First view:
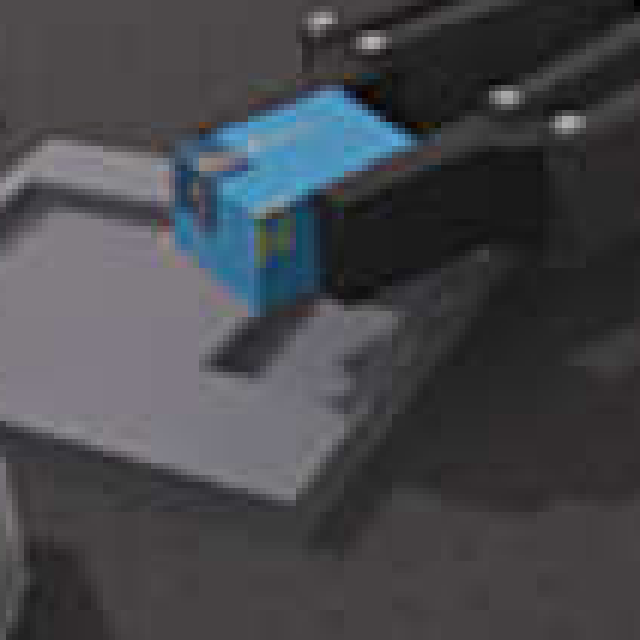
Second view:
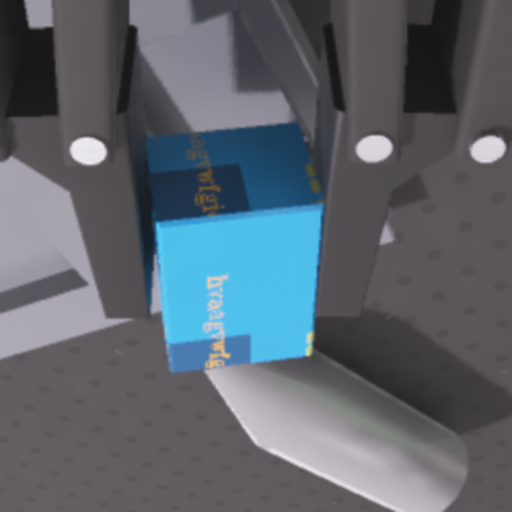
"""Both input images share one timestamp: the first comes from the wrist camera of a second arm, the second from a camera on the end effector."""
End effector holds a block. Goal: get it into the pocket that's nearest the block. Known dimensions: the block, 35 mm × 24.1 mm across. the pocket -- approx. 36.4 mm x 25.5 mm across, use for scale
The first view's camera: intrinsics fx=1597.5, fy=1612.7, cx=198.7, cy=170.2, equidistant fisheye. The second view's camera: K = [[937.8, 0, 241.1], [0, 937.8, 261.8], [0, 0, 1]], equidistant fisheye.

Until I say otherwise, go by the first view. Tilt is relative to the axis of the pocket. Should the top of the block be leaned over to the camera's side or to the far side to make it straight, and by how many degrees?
To the far side, 6 degrees.

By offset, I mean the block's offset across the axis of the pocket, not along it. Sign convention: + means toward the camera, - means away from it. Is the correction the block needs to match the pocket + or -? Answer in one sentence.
The correction is -.

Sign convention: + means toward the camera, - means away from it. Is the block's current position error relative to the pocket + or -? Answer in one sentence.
The error is +.

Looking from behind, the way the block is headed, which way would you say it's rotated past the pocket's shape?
Clockwise.

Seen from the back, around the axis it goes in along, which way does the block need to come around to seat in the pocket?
Counterclockwise

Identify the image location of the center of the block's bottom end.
[295, 244]

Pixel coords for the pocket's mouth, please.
[317, 325]

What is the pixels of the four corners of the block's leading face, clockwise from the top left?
[179, 246], [329, 183], [410, 242], [256, 312]

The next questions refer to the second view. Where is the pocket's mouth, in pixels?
[214, 116]

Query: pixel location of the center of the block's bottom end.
[223, 208]

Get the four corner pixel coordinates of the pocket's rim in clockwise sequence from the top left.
[102, 68], [236, 14], [317, 161], [196, 202]

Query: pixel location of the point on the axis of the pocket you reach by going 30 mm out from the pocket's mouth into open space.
[212, 238]

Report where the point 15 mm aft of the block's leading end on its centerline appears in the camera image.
[237, 273]

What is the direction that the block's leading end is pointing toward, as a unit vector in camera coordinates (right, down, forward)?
[-0.16, -0.72, 0.68]

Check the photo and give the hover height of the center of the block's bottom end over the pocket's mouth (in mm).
19

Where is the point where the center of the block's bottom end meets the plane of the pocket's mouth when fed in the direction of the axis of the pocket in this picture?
[223, 133]

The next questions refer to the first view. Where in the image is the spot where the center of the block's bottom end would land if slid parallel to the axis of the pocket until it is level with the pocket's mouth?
[305, 337]
